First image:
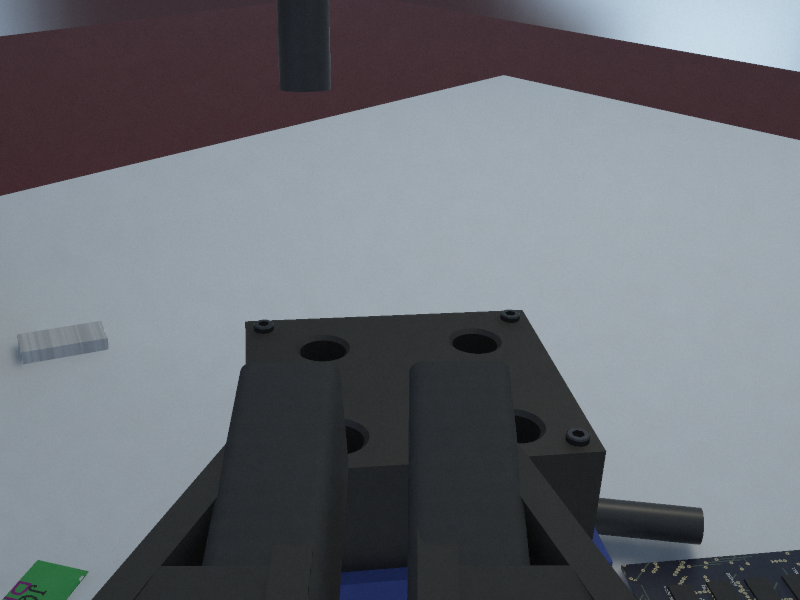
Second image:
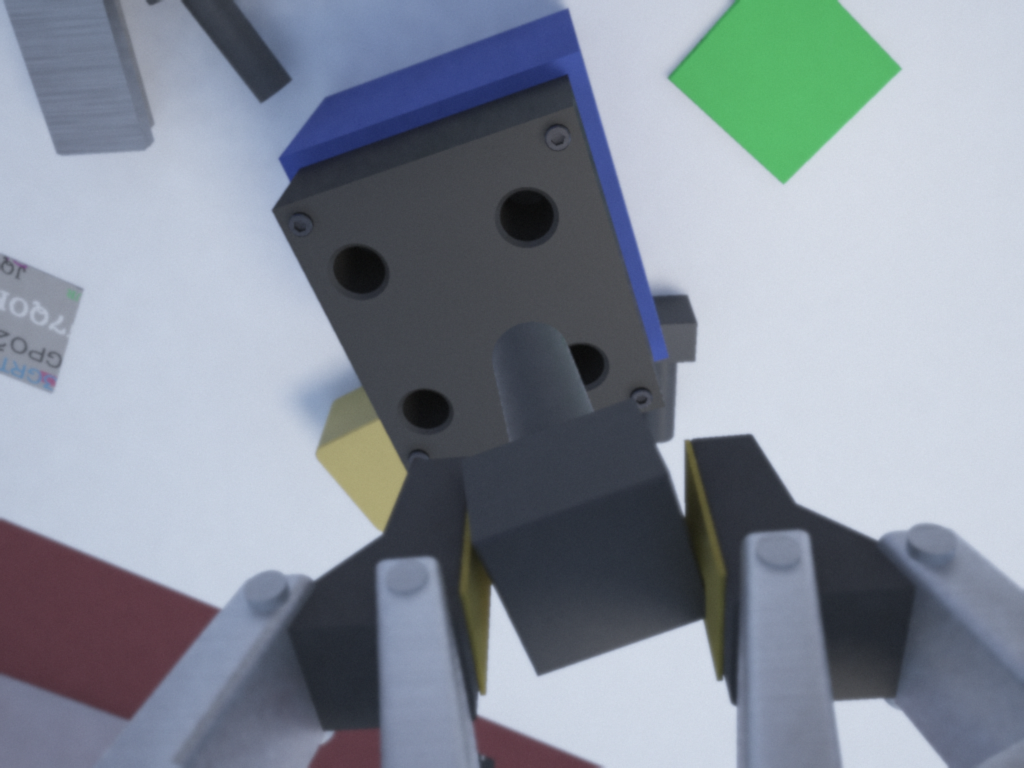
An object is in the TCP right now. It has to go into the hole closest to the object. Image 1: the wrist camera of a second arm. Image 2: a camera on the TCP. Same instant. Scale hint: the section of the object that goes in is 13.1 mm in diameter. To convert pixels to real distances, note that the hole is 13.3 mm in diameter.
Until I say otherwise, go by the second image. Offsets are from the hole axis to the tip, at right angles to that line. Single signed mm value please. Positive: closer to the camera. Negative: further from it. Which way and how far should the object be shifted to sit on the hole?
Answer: -4.4

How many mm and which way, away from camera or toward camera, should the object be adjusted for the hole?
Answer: 4.4 mm away from the camera.

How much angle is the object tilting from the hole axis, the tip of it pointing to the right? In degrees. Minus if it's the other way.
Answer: -8

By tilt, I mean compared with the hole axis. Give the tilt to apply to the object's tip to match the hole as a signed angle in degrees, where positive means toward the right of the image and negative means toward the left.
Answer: +8°

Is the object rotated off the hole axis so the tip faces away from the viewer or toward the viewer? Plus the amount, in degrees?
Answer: 3 degrees away

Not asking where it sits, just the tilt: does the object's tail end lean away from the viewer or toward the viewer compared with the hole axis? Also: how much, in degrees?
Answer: 3 degrees toward

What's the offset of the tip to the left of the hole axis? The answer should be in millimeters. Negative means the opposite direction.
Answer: -0.6

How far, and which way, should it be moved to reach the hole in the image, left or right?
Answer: 0.6 mm left
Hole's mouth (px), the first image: [322, 347]
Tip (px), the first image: [305, 89]
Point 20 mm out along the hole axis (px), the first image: [322, 285]
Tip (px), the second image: [530, 356]
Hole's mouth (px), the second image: [526, 218]
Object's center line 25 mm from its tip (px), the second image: [554, 435]
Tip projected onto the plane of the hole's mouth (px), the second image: [529, 200]
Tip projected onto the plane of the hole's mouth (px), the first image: [308, 345]
